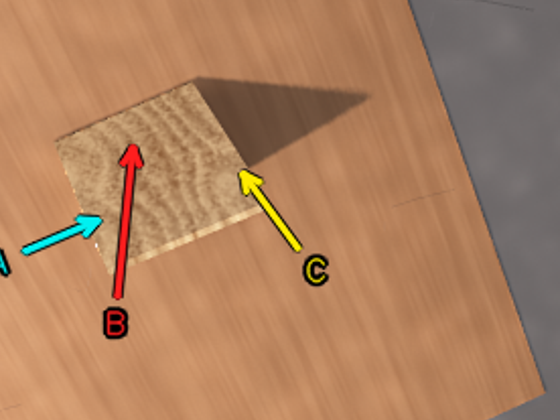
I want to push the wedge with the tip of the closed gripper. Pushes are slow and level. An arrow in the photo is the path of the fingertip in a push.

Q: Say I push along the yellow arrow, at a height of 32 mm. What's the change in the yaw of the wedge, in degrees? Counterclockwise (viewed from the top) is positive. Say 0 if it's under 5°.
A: 40
